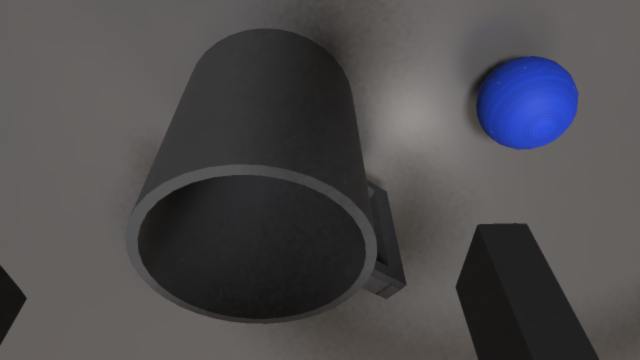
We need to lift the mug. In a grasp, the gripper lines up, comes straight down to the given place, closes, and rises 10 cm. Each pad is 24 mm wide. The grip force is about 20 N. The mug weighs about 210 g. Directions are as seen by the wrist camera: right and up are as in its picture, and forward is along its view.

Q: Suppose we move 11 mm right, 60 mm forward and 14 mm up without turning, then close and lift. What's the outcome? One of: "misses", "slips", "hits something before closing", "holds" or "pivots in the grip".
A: holds

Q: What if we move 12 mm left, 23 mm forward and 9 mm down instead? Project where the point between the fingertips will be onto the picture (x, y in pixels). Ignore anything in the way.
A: [213, 273]

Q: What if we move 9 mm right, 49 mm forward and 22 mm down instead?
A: [290, 295]

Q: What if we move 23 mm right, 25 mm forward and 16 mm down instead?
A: [329, 297]

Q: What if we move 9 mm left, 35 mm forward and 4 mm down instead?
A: [229, 251]

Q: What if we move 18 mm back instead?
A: [219, 275]

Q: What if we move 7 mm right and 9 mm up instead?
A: [266, 223]

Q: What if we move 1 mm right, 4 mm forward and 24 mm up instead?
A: [244, 158]

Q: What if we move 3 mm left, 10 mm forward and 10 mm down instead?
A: [232, 289]
